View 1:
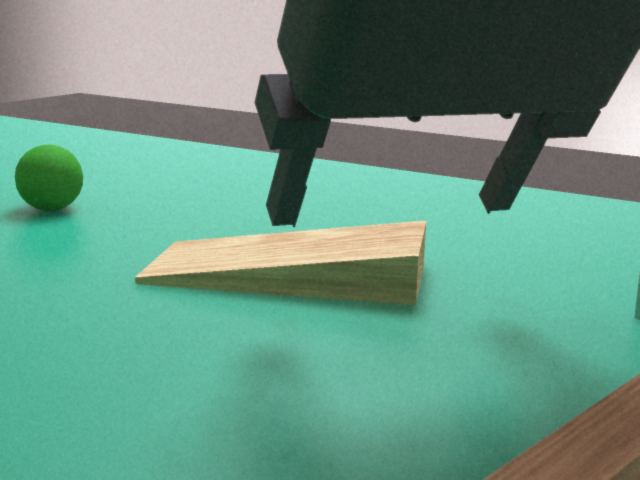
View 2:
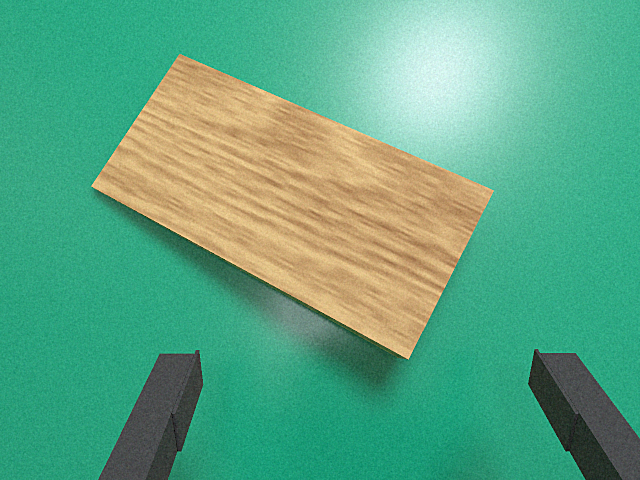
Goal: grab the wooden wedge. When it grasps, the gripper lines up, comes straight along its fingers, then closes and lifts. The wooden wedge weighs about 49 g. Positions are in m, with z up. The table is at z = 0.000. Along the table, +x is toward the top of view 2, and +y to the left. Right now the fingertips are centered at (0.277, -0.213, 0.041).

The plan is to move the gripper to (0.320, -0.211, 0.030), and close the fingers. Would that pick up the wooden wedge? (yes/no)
no
